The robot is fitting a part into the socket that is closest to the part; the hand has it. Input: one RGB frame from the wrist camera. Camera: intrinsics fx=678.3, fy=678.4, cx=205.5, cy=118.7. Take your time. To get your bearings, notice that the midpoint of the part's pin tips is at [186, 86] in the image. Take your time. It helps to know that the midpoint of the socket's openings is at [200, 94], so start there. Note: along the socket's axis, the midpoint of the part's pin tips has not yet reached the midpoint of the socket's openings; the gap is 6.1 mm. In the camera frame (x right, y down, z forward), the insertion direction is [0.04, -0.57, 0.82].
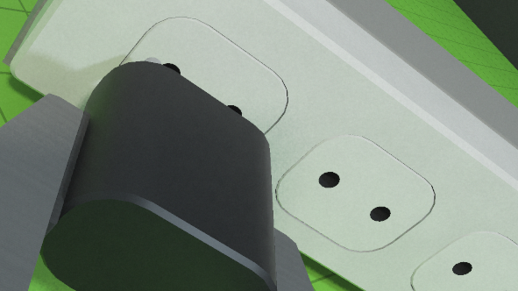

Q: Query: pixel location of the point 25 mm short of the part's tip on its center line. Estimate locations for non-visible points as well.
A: [177, 151]
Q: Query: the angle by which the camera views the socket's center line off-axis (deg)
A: 33
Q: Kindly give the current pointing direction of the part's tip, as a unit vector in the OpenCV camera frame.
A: [0.05, -0.57, 0.82]
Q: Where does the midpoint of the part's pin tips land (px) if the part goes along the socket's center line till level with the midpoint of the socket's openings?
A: [187, 73]
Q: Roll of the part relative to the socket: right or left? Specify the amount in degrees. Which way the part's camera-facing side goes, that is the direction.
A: 0 degrees
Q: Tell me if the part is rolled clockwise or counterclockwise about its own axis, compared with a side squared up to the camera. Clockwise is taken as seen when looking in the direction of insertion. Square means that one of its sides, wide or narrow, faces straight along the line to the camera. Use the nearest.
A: Clockwise
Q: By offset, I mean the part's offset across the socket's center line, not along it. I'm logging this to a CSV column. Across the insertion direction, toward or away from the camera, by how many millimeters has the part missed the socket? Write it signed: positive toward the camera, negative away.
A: 5.5
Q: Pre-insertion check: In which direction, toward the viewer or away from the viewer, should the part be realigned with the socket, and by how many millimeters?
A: Away from the viewer, 5.5 mm
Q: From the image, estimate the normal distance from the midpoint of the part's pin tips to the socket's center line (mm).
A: 6.6
